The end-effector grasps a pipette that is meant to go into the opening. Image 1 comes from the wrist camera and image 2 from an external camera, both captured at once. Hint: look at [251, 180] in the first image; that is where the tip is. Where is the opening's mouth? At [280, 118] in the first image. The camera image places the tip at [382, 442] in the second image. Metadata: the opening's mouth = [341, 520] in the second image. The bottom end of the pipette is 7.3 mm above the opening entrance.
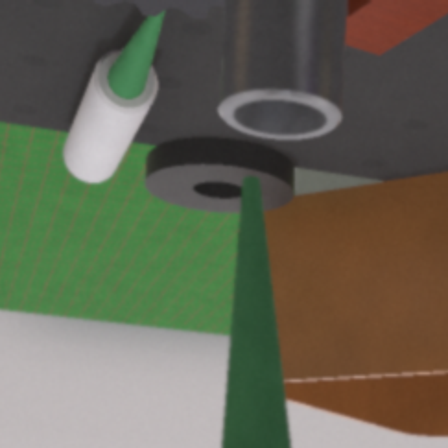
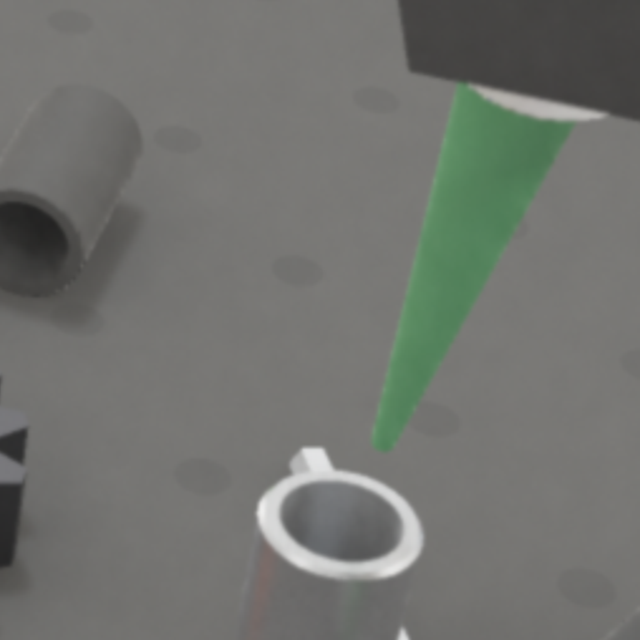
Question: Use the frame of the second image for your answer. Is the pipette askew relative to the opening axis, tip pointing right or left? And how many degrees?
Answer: left, 6 degrees
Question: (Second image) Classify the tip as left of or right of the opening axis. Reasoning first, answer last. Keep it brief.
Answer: Tip at [382, 442], opening at [341, 520]
Gap along the axis ≈ 7.3 mm
Pushed straight in, it lands at [367, 510]
Its miss has a component of 23.1 px right
Scale that way ≈ 12.2 px/mm
Offset = 23.1 / 12.2 = 1.9 mm
=> right
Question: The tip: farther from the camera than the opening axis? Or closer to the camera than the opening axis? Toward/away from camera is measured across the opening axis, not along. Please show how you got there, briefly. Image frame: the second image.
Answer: The second image: tip at [382, 442], opening at [341, 520]
The first image: tip at [251, 180], opening at [280, 118]
Let g be the gap along the axis, d the offset away from the second image's camera, and s the offset to the right in the second image
s ≈ 1.9 mm
In the second image it looks 6.9 mm out along the axis: 0.77 g + 0.64 d = 6.9
In the first image it looks -2.8 mm across the axis (right is positive): -0.81 d - 0.59 s = -2.8
Solving: g = 7.2 mm, d = 2.1 mm
=> farther
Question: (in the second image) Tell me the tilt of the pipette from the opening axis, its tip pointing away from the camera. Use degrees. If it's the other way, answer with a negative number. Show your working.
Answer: Tip at [382, 442]
30 mm back along its center line: [483, 185]
If it were straight, that would be at [451, 136]
The difference has a component of 34.7 px closer to the camera
At about 7.12 px/mm, that's 34.7 / 7.12 = 4.9 mm
Its tail end leans asin(4.9 / 30) = 9° that way, so its tip points farther from the camera
=> 9
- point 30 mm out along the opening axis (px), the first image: [265, 386]
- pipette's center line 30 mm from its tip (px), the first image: [256, 440]
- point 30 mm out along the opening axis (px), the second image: [406, 224]
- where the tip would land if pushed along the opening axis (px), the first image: [254, 115]
